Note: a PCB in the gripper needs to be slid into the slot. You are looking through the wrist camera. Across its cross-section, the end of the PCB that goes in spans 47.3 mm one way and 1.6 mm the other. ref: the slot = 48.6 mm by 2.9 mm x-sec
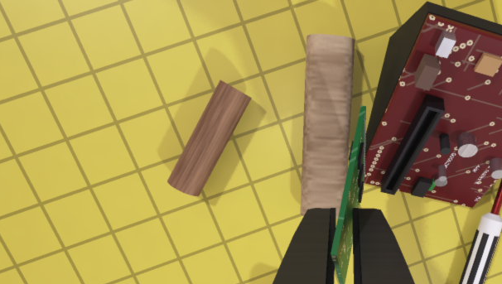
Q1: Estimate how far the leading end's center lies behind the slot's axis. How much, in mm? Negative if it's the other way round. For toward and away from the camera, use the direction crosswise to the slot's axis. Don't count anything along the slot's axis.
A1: -19

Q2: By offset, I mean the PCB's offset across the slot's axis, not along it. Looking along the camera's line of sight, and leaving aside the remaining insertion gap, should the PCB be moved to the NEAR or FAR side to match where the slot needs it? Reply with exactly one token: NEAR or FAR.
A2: FAR

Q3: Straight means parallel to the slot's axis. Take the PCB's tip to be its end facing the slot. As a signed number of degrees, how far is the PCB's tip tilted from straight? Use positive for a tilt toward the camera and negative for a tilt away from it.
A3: +15°

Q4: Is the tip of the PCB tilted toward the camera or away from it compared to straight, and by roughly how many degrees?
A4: Toward the camera, 15°

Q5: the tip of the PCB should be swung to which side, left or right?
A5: left

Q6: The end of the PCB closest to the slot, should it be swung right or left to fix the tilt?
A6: It should be swung left.

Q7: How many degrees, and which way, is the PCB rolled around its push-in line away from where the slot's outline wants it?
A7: 15° counterclockwise.

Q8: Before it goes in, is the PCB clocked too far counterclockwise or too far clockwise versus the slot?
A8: counterclockwise

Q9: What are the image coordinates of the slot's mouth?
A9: [408, 156]

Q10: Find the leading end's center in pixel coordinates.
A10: [363, 145]

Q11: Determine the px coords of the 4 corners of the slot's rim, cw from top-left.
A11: [430, 111], [437, 113], [391, 191], [385, 190]

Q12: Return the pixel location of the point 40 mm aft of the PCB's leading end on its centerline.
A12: [342, 253]

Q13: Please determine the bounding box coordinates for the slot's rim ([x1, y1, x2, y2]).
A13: [385, 111, 437, 191]

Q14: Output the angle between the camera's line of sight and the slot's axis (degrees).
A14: 46°

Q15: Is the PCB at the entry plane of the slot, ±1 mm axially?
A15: No

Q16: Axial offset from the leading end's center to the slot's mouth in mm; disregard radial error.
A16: 13 mm

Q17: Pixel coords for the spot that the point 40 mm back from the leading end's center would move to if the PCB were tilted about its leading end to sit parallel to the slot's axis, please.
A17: [356, 241]

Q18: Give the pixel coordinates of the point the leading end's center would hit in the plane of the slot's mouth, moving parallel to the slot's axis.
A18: [365, 120]

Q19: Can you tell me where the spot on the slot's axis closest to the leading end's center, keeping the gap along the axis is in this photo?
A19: [409, 180]
